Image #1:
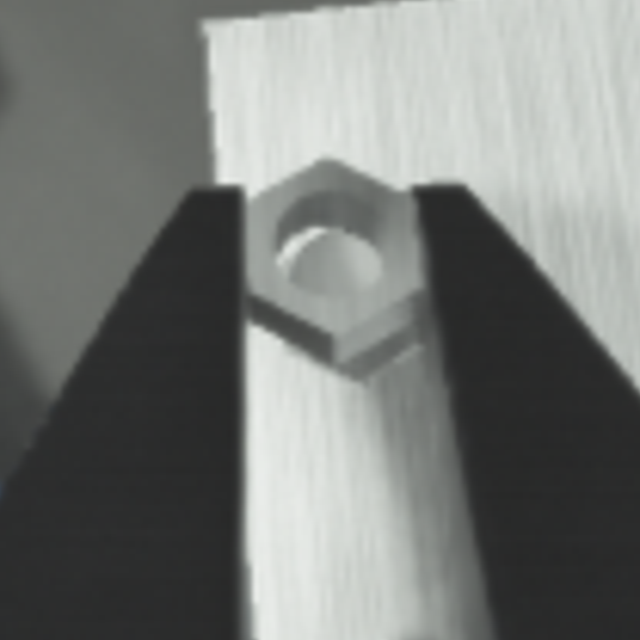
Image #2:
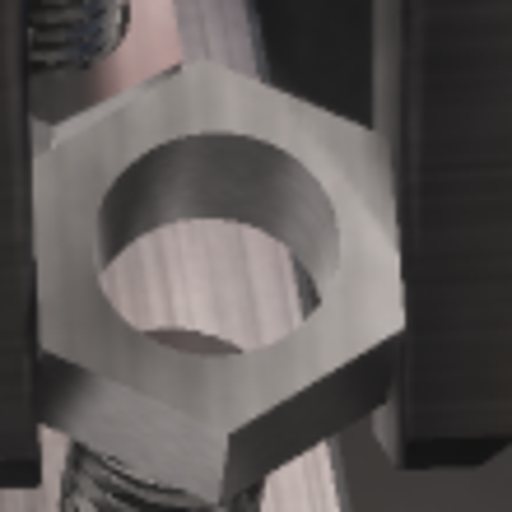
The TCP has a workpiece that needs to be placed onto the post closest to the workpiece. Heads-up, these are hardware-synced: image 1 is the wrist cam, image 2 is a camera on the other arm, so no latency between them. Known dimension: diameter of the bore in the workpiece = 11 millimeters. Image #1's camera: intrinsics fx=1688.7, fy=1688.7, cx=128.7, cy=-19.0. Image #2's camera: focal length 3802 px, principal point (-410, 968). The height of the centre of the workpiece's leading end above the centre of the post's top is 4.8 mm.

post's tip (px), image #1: (339, 277)
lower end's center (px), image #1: (329, 277)
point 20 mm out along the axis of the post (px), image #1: (326, 248)
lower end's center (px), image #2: (205, 325)
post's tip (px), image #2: (178, 401)
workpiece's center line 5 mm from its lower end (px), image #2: (211, 277)
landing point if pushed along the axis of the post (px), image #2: (192, 391)
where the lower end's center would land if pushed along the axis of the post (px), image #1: (332, 283)
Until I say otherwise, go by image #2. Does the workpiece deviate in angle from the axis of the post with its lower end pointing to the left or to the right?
right
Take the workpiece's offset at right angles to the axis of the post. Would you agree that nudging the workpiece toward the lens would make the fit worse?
No
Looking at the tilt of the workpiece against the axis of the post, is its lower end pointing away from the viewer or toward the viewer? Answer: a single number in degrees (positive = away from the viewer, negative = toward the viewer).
16
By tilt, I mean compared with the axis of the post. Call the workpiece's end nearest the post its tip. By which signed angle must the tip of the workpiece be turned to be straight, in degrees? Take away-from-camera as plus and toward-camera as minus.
-16°
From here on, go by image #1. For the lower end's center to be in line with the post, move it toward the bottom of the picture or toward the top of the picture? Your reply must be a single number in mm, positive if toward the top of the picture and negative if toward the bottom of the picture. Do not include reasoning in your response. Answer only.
0.7
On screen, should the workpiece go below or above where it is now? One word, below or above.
above
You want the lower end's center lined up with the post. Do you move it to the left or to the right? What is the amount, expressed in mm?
0.7 mm right
